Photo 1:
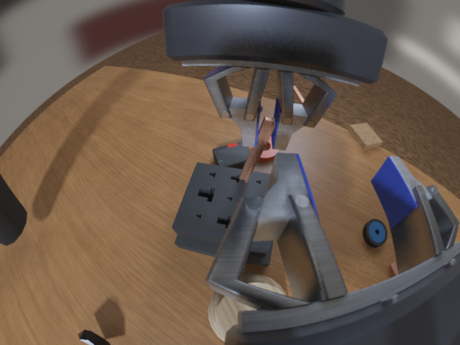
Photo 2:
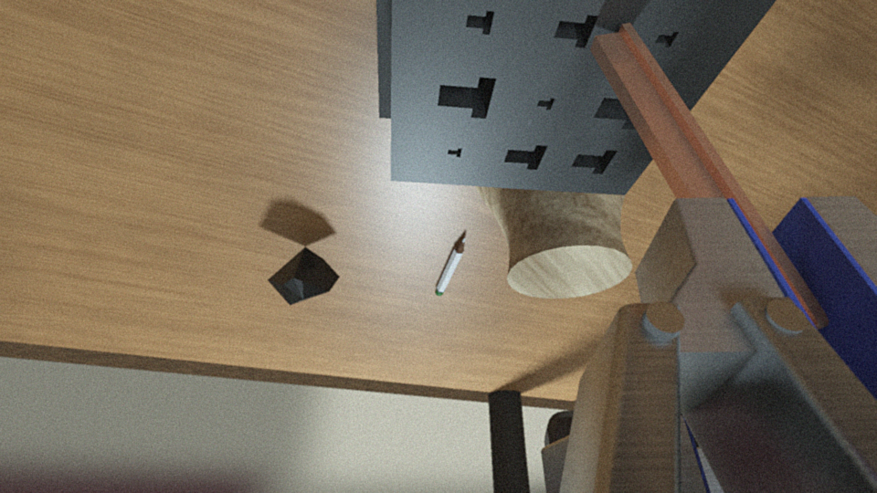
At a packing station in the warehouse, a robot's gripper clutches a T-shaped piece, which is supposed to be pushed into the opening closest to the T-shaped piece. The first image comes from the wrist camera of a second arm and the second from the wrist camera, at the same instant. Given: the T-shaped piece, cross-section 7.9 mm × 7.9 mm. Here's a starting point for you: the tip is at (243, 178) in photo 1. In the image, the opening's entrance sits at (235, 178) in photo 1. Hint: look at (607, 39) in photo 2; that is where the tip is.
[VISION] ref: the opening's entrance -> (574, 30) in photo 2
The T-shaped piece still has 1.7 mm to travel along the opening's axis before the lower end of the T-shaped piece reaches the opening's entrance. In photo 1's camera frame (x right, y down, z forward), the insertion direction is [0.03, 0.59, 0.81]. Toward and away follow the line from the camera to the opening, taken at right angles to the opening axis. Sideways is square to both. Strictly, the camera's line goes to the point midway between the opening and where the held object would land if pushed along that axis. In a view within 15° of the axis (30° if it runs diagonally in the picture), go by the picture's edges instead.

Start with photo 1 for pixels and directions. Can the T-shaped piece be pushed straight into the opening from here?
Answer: No. Tilt the T-shaped piece's back end 13° left, pivoting on its tip. Turn it 5° clockwise, as seen from its back end. Shift the T-shaped piece 7.7 mm left and 1.5 mm away from the camera. Then slide it straight in.
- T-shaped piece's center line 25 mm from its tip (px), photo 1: (250, 162)
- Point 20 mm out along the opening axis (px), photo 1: (235, 165)
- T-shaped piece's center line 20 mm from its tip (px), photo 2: (644, 98)
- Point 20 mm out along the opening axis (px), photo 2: (587, 90)
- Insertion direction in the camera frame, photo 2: [0.00, -0.87, 0.49]
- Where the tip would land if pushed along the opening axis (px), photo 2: (606, 34)
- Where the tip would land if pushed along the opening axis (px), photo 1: (243, 179)
